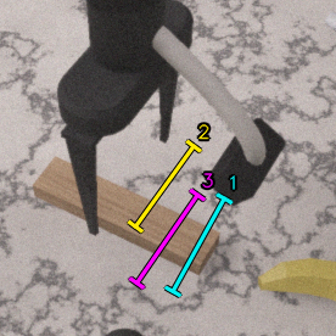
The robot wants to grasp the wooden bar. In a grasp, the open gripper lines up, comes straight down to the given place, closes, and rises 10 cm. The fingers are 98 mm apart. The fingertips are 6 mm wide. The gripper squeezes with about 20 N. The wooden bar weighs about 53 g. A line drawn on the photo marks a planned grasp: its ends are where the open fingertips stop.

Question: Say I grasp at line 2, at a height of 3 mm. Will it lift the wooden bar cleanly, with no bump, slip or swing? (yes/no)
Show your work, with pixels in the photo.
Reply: Open fingertips: [135, 226] and [193, 146]
Way in: a finger hits the wooden bar at [137, 219].
Answer: no
